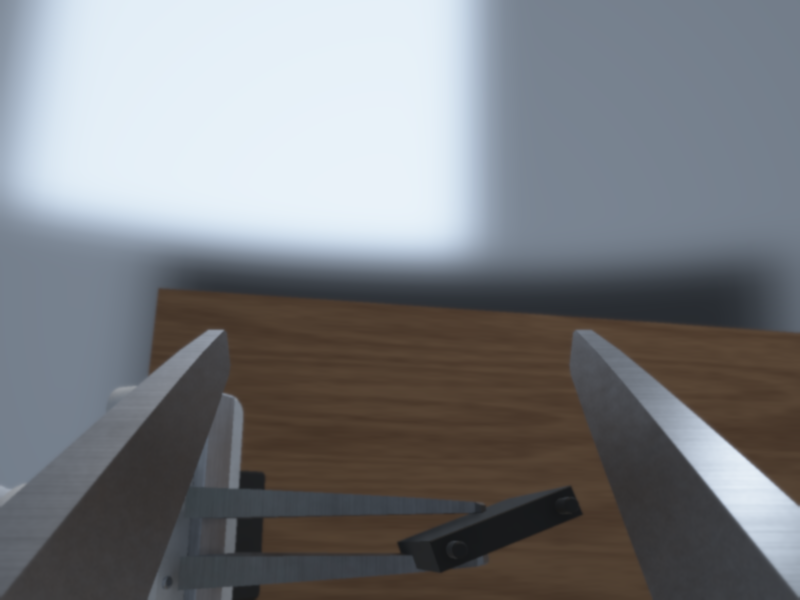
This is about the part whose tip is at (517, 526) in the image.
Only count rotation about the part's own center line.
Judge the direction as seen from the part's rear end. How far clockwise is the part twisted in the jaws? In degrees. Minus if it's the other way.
19

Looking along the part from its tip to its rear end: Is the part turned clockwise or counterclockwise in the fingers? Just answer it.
counterclockwise

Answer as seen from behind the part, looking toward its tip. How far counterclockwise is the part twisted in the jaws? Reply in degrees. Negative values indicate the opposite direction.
-19

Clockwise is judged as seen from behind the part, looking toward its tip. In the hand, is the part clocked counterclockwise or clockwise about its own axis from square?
clockwise
